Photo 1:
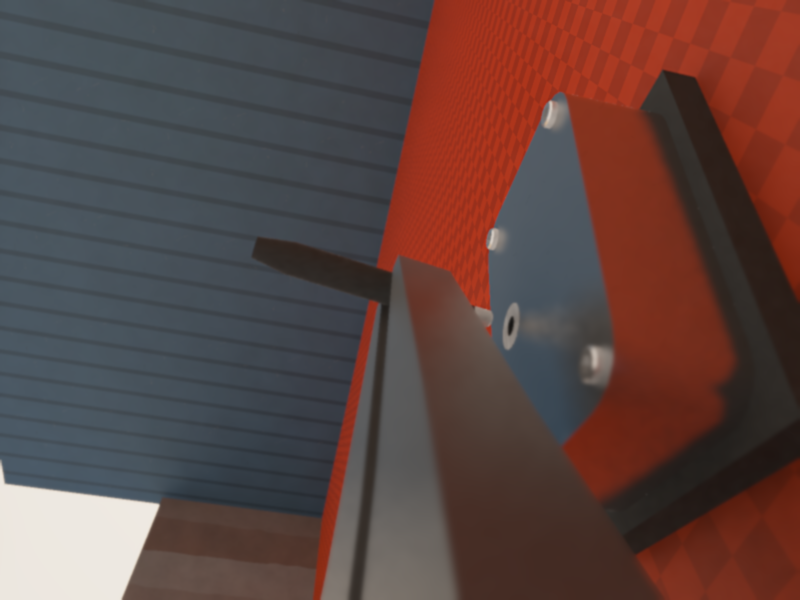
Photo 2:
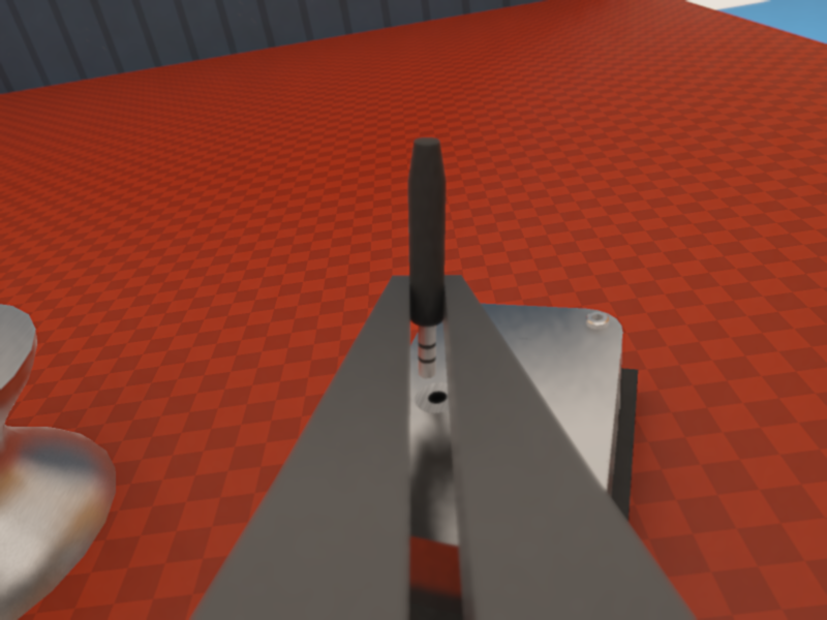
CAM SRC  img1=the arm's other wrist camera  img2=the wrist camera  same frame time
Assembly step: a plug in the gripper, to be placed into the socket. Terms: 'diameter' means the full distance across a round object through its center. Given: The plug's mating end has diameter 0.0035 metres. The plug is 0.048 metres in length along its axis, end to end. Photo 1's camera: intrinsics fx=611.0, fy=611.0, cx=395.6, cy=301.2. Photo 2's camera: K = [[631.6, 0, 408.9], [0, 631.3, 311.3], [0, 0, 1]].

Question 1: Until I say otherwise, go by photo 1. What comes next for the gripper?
Swing the plug's tail end 7° toward the bottom of the picture and 4° to the far side, pivoting on its tip. Shift the plug 1 mm toward the bottom of the picture and 4 mm to the near side. Then slide it straight in.
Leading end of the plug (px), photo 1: (490, 319)
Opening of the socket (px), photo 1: (510, 326)
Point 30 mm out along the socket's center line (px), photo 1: (360, 299)
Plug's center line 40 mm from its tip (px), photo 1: (298, 260)
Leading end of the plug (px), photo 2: (427, 375)
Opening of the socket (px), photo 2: (437, 397)
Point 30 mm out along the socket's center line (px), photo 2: (415, 269)
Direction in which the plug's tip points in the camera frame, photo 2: [0.02, 0.85, 0.53]
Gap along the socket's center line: 3 mm
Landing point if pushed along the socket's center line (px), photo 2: (429, 387)
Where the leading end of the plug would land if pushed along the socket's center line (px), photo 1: (505, 322)
